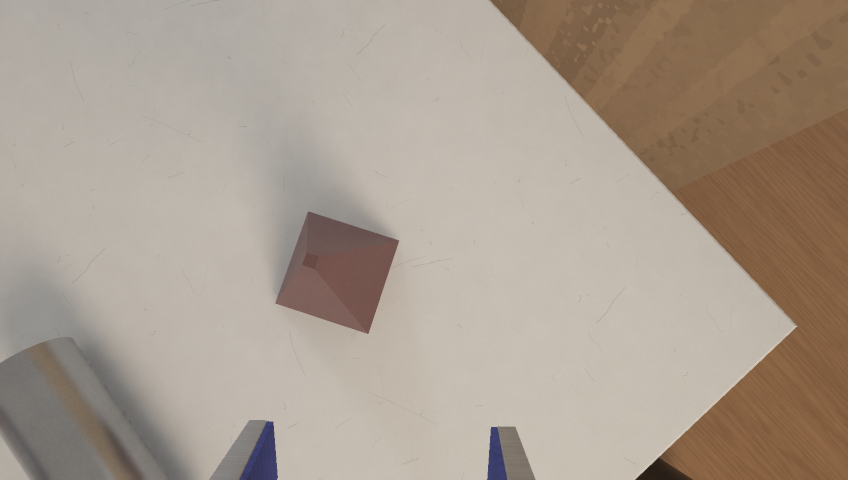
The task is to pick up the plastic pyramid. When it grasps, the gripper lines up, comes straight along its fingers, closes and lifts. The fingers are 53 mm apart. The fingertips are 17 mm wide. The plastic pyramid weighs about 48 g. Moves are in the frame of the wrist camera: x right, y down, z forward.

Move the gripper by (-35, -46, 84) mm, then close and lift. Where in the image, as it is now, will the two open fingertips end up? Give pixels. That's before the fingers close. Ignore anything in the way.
(250, 253) and (378, 256)

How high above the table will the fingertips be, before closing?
45 mm

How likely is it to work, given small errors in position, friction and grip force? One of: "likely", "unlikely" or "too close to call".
likely

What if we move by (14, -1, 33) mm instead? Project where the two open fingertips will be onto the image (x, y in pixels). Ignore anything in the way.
(352, 402) and (521, 406)
